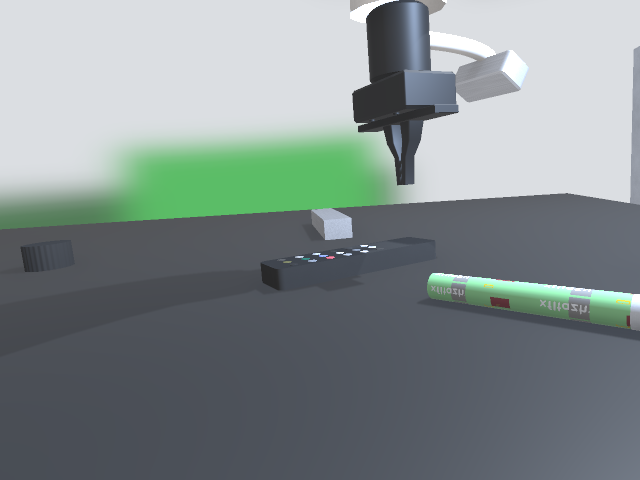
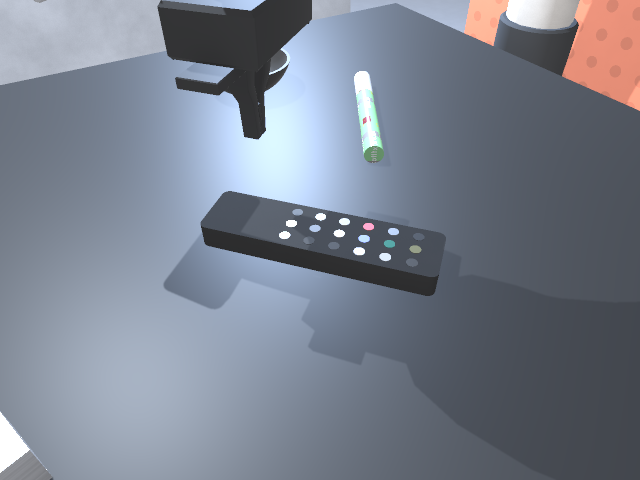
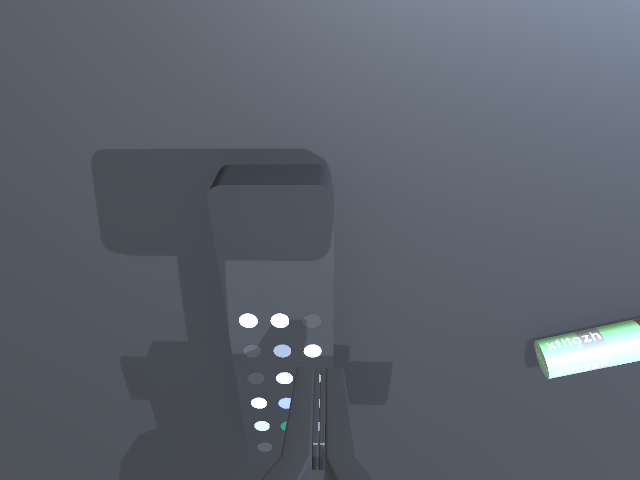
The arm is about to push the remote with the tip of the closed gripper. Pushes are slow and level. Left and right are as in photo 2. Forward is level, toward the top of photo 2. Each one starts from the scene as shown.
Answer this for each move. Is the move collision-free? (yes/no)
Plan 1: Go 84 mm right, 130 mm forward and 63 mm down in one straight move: no
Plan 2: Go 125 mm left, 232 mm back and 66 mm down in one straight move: no
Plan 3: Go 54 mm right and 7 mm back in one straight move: yes
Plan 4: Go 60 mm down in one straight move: no
